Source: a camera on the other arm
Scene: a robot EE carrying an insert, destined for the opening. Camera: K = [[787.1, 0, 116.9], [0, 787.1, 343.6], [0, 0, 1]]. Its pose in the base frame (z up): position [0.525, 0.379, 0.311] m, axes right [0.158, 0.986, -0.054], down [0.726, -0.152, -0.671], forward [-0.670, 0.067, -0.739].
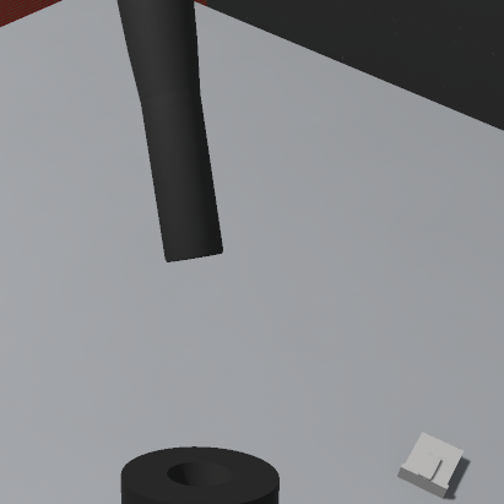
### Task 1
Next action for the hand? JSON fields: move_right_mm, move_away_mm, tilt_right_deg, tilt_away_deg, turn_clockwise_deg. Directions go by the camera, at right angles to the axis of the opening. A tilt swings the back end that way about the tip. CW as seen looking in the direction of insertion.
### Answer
{"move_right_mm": 0.7, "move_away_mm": -2.7, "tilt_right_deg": 9, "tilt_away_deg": -5, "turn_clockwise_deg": 0}

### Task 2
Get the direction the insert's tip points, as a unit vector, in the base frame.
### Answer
[0.66, 0.02, -0.75]

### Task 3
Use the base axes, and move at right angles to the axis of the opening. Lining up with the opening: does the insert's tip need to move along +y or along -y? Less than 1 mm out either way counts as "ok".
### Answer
ok

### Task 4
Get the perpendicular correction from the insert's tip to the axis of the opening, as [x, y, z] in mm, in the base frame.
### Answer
[2.3, 0.2, 1.6]

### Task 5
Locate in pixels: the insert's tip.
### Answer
[194, 257]

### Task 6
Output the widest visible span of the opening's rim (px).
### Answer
65

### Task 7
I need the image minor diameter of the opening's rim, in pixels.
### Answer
24

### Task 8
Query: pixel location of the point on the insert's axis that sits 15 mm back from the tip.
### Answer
[173, 117]

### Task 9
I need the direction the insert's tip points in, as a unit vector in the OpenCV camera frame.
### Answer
[0.16, 0.98, 0.11]

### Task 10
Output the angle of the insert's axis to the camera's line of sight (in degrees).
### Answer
89

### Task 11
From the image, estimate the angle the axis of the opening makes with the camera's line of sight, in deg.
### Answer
68

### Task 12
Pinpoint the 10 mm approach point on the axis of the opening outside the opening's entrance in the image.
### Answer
[200, 387]

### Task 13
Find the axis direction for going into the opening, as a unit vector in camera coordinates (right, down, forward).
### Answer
[0.01, 0.98, 0.22]

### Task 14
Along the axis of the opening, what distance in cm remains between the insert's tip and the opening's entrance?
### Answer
2.38 cm

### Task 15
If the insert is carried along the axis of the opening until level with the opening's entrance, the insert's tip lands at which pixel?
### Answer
[193, 464]
